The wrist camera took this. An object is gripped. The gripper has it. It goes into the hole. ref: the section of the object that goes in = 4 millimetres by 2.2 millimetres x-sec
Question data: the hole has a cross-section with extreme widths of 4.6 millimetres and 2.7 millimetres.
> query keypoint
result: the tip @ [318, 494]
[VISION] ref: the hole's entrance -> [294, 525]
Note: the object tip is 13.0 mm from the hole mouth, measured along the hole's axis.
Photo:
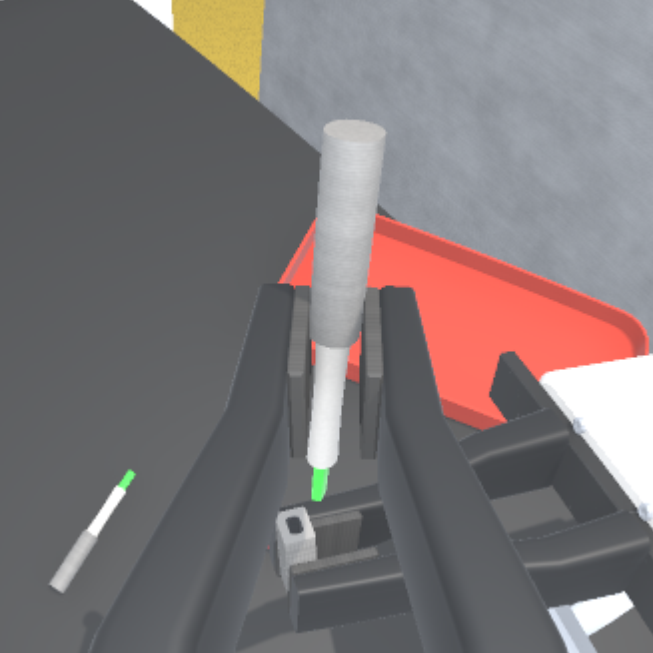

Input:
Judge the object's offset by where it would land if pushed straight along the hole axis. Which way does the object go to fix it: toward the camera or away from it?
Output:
Away from the camera, 2 mm.
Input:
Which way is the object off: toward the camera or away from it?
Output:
Toward the camera, 2 mm.
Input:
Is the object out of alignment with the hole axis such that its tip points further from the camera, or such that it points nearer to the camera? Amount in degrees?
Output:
further, 1°
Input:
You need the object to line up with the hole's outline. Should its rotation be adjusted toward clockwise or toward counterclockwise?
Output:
It should be adjusted toward counterclockwise.
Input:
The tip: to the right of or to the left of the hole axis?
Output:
right
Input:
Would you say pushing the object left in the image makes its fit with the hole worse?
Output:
No
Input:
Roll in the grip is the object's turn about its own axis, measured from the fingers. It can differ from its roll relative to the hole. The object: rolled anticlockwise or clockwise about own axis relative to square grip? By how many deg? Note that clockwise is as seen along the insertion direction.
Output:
Unclear from this view: somewhere between 36° clockwise and 4° clockwise. I'd look again from closer, or from another side.
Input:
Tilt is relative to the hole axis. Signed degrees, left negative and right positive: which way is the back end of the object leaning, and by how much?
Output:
+4°
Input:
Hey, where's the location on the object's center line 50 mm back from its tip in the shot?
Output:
[339, 283]
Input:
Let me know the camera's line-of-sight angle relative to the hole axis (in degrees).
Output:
37°
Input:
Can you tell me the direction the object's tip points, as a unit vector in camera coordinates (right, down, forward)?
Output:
[-0.10, 0.75, 0.65]
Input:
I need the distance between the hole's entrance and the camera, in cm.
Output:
15.1 cm
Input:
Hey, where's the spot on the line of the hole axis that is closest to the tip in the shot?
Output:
[291, 486]
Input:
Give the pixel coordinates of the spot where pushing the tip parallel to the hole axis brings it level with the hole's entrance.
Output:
[319, 532]
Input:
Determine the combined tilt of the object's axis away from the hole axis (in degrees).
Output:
4°
